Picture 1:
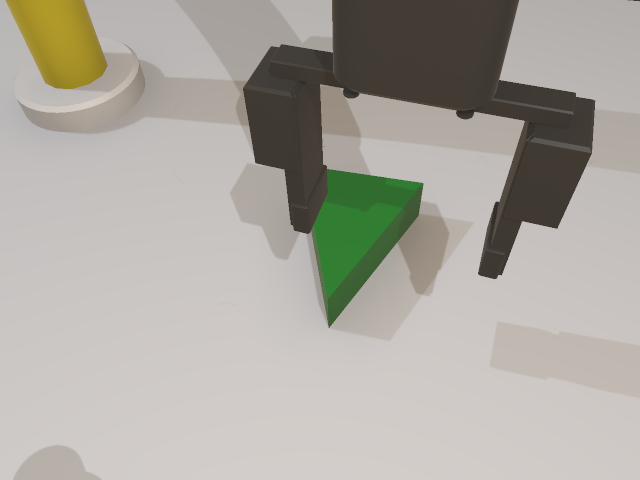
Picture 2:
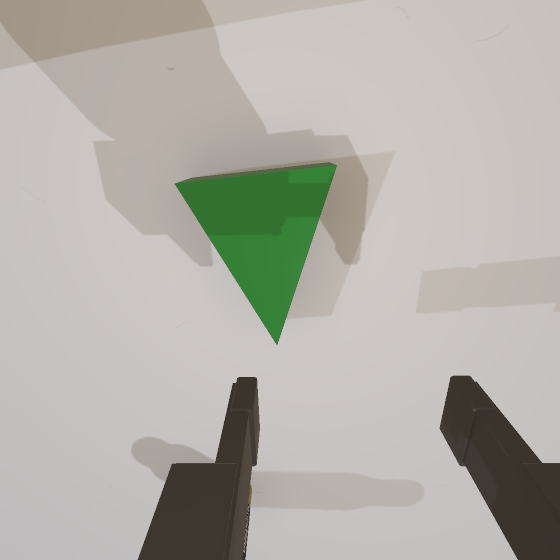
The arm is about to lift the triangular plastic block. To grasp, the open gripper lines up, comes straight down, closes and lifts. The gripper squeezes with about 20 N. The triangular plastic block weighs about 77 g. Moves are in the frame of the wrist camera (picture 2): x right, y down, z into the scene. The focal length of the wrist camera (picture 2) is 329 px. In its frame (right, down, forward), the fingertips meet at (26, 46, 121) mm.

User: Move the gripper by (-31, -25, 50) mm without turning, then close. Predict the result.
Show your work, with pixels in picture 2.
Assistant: Open fingertips: (206, 319) and (336, 318)
Their height above the table: 24 mm
Way in: clear.
The fingers overlap it by 4 mm from their tips.
Width at the pads: 20 mm
Once gripped, the pads press on it about 20° from head-on.
Weight: about 77 g
Center of mass: (265, 232), 42 mm horizontally from the middle of where it's gripped
The pads can hold that.
Answer: It's held firmly, and lifts cleanly.
